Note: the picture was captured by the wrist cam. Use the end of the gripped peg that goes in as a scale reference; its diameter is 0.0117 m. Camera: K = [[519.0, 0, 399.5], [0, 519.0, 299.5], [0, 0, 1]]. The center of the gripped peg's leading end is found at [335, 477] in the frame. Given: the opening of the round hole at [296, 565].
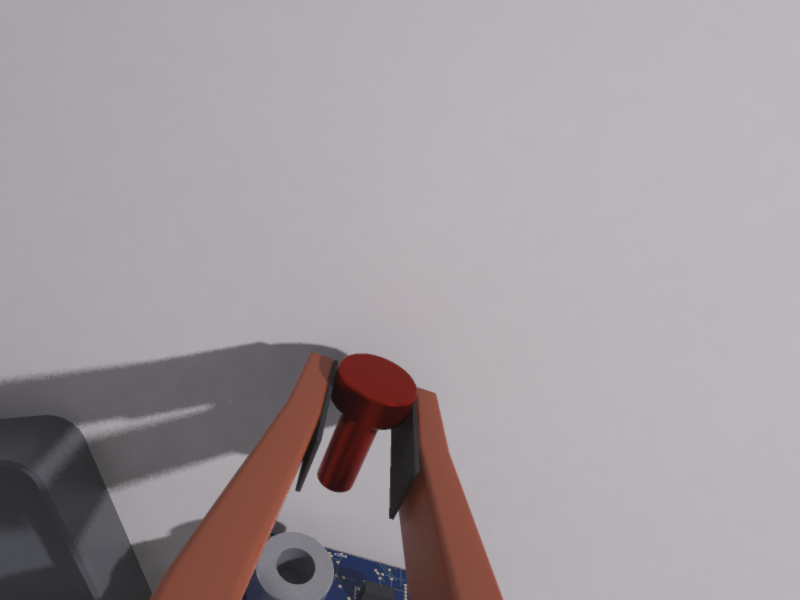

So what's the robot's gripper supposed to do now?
It's lined up and straight, so guide it straight in.
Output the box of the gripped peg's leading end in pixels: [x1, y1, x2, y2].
[317, 463, 353, 492]
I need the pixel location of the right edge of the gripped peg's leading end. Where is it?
[353, 485]
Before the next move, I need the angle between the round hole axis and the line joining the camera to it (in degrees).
39.0 degrees
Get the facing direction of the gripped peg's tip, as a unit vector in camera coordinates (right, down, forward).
[-0.36, 0.85, 0.38]
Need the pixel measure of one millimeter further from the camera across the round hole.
2.7
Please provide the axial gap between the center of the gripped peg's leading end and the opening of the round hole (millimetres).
41.1 mm
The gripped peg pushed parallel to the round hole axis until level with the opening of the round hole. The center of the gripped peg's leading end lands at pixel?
[296, 565]
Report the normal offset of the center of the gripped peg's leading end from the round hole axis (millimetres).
0.1 mm
